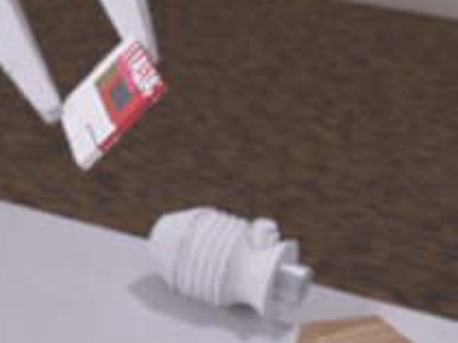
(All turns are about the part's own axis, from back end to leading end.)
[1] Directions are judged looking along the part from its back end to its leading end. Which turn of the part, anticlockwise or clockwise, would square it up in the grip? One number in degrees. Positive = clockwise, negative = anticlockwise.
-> -18
